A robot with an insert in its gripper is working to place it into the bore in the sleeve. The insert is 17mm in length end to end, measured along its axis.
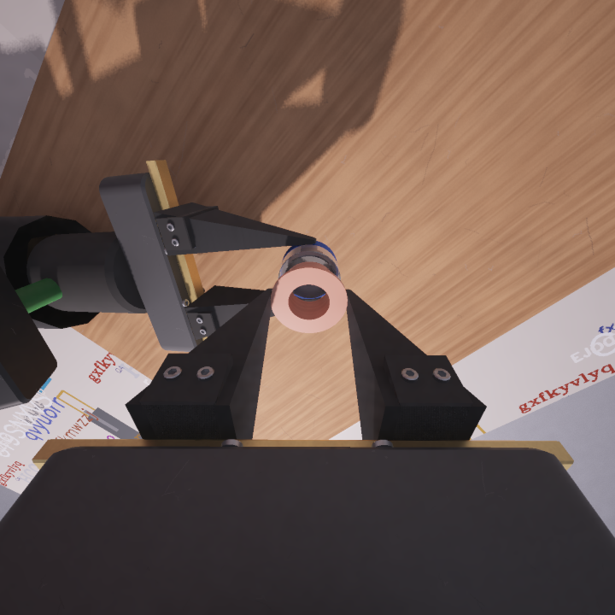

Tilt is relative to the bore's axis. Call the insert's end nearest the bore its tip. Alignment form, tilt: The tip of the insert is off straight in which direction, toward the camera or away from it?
The tip is off straight by 6° toward the camera.
